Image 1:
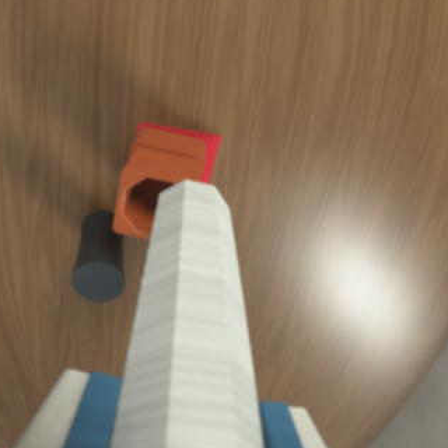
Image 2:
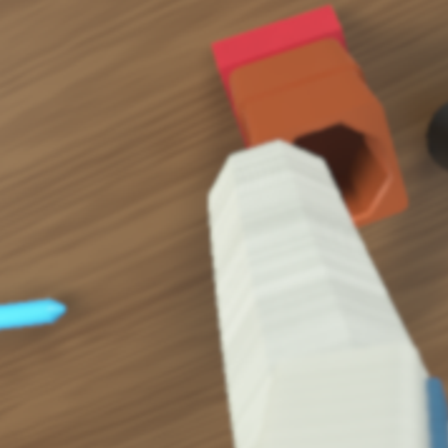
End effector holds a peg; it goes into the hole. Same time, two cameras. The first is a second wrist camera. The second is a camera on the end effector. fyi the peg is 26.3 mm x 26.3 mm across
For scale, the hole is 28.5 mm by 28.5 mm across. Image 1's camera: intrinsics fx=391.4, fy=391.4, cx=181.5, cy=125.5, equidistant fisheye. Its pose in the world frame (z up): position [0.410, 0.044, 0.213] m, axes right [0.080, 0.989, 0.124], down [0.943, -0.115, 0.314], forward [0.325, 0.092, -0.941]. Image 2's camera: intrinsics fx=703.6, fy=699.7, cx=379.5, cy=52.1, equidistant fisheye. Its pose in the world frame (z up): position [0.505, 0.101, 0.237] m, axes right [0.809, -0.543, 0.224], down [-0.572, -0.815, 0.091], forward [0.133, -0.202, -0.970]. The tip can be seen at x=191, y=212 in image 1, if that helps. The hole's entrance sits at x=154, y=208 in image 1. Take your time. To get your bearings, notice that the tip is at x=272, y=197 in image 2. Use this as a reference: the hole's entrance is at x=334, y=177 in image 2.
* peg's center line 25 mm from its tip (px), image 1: x=190, y=248
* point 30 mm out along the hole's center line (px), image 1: x=144, y=244
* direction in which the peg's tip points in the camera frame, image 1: [0.03, -0.27, 0.96]
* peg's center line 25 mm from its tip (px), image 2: x=288, y=254
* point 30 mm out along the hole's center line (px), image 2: x=363, y=234
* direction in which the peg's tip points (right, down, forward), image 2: [-0.26, -0.25, 0.93]
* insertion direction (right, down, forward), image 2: [-0.28, -0.28, 0.92]
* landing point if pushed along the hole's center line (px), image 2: x=258, y=150
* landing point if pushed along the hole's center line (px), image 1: x=194, y=184
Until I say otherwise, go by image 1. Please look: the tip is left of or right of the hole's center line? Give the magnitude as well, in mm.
15.2 mm right
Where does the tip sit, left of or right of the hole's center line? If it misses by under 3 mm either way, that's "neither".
right
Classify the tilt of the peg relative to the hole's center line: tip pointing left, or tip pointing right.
left
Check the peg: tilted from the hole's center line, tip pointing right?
no
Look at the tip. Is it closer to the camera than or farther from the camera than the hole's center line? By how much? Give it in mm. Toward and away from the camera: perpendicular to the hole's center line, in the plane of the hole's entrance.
16.2 mm closer
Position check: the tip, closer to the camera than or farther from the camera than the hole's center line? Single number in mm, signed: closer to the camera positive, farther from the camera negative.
16.2
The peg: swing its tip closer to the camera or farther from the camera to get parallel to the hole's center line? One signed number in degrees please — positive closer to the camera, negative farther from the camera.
0.7
